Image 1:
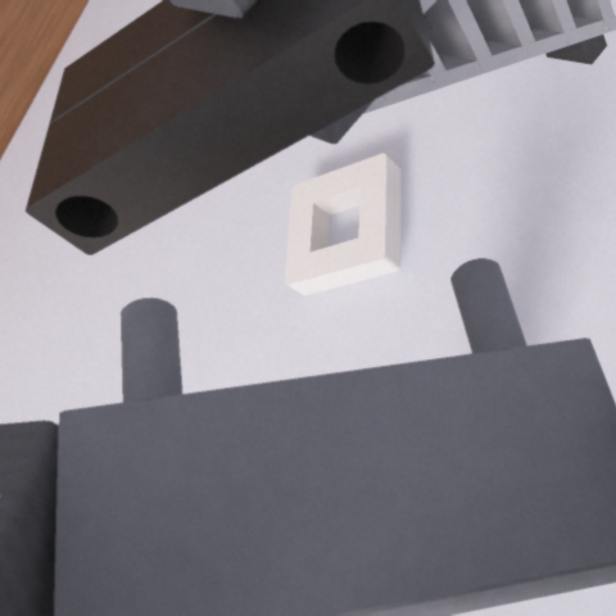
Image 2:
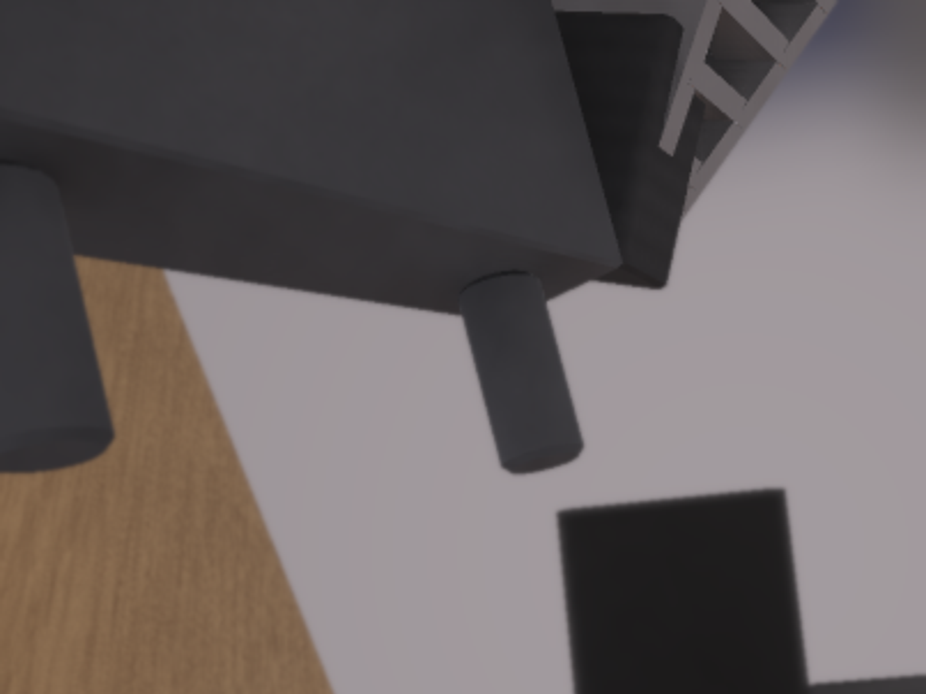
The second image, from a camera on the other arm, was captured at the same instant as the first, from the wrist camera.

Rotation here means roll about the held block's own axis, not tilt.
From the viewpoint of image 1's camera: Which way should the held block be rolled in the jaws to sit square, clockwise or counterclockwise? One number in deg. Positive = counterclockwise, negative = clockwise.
+5
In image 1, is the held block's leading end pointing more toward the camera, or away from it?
away
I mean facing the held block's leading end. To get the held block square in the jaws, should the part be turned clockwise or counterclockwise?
clockwise
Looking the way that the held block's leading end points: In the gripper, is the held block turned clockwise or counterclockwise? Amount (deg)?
5° clockwise
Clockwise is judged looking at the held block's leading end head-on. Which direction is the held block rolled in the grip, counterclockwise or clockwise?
counterclockwise
